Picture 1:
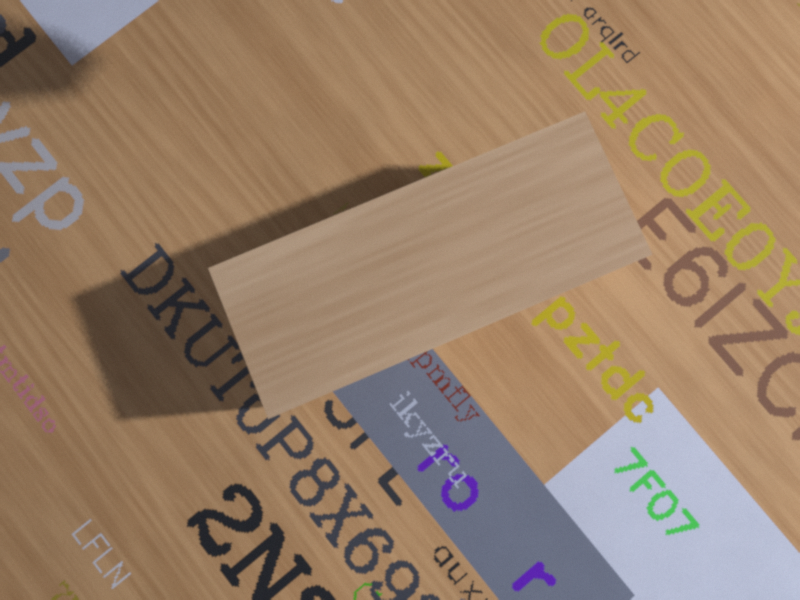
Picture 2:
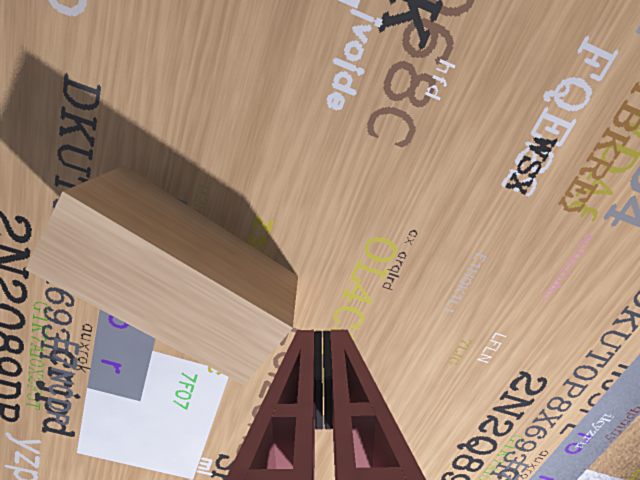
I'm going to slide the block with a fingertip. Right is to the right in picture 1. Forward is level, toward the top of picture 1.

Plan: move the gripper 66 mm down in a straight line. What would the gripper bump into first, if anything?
Nothing
